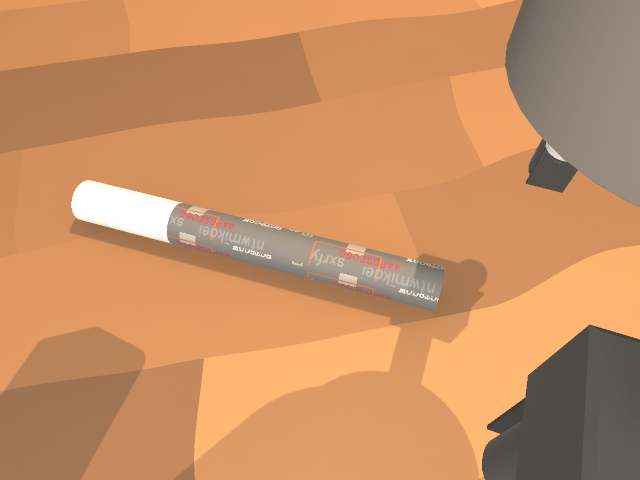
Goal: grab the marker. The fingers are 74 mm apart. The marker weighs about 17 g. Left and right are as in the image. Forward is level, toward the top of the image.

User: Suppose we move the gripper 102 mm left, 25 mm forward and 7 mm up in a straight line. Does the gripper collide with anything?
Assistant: No.
